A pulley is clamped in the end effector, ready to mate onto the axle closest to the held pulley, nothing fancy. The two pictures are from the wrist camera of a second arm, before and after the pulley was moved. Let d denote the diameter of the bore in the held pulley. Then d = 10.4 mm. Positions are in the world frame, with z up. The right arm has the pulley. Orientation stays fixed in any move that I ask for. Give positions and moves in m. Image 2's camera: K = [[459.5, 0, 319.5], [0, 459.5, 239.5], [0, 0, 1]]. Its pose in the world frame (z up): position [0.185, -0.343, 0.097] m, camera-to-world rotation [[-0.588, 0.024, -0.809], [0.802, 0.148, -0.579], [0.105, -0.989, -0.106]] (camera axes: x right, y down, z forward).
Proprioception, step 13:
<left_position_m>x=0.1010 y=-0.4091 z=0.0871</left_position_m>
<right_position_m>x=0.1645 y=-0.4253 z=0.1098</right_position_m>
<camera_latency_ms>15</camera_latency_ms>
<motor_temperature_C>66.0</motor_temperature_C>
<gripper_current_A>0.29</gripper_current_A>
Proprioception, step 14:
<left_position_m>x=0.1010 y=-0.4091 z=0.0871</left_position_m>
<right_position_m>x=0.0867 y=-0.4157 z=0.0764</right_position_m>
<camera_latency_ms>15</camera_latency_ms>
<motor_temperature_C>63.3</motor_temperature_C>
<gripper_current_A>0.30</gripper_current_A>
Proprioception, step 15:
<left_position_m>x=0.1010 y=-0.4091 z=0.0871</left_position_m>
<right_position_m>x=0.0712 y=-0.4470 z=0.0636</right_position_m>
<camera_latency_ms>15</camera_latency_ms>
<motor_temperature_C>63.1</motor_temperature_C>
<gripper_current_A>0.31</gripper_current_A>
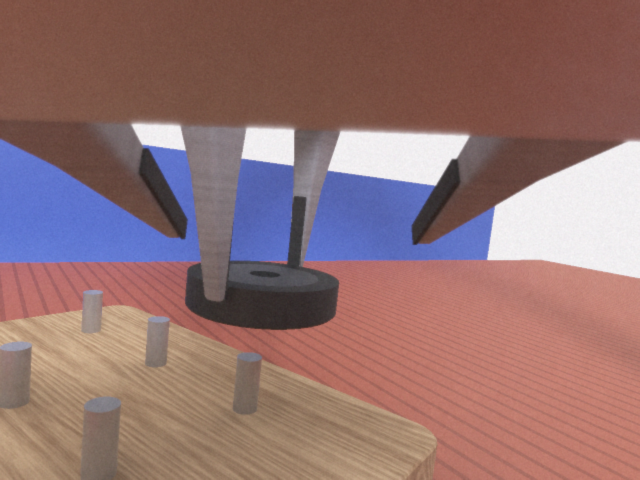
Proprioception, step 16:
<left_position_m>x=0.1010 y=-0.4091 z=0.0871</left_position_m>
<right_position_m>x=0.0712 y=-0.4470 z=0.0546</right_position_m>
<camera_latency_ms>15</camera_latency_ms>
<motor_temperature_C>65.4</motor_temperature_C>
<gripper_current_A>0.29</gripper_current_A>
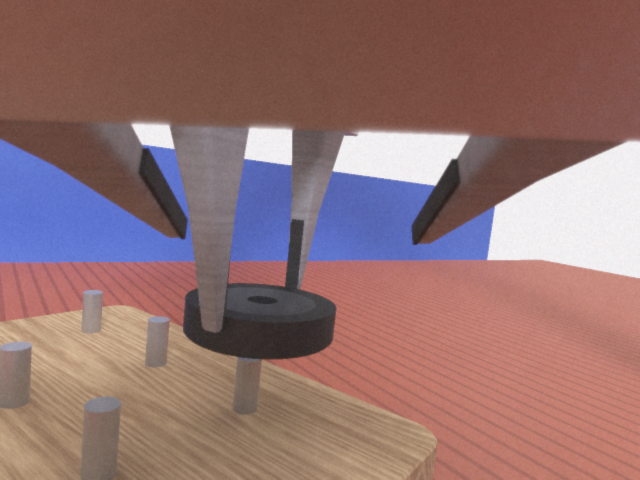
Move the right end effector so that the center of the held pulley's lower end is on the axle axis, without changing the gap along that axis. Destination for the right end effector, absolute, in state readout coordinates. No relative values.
x=0.0699 y=-0.4517 z=0.0546
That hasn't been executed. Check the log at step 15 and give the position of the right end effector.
x=0.0712 y=-0.4470 z=0.0636
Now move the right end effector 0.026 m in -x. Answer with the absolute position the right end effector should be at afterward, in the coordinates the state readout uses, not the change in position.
x=0.0452 y=-0.4470 z=0.0546
